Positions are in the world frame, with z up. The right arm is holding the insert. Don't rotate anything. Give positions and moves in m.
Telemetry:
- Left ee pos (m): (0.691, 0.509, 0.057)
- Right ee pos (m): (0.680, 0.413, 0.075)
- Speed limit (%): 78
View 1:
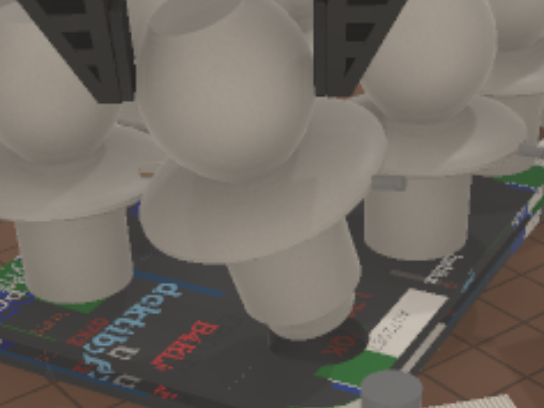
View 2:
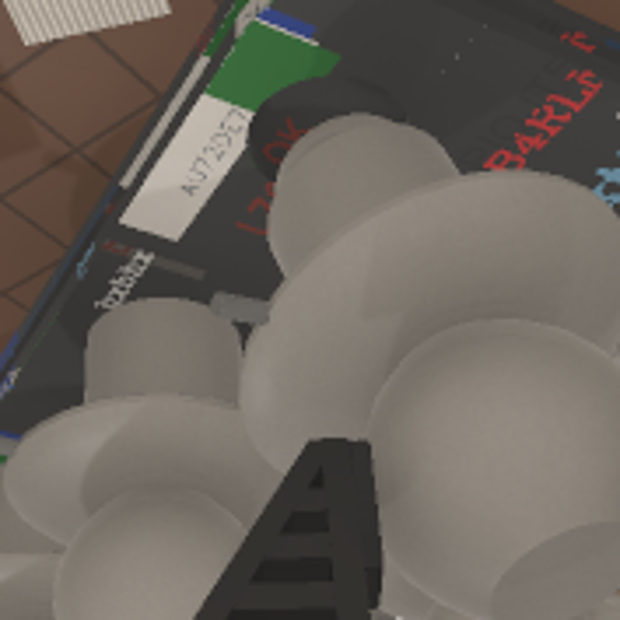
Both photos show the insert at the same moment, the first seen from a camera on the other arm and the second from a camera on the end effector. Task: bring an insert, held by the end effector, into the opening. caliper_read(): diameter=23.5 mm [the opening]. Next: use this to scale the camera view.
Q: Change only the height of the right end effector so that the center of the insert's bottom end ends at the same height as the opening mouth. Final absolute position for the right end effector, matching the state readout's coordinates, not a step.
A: (0.680, 0.413, 0.066)
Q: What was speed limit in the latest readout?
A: 78%
